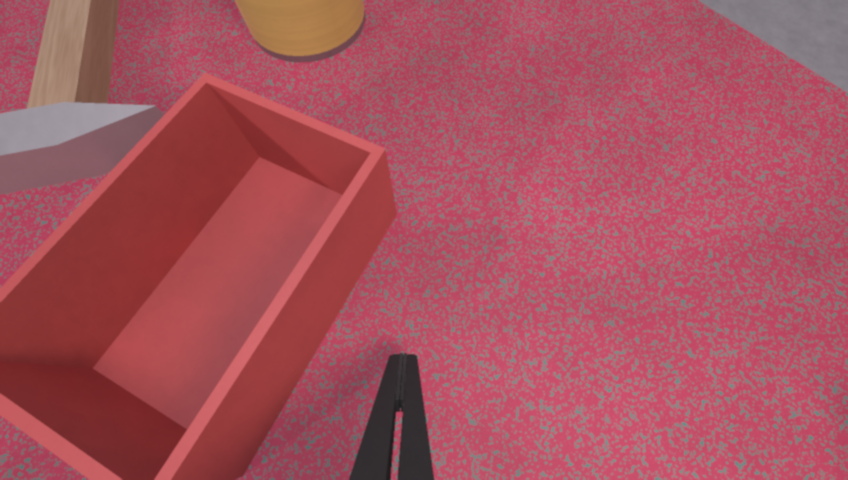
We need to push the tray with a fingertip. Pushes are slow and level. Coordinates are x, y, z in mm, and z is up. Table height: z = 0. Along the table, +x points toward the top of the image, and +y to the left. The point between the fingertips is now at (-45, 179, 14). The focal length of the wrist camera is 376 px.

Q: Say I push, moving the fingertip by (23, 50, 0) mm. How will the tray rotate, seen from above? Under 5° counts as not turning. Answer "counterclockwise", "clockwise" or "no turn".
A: no turn

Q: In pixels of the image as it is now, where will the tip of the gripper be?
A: (288, 302)

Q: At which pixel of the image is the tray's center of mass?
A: (230, 274)
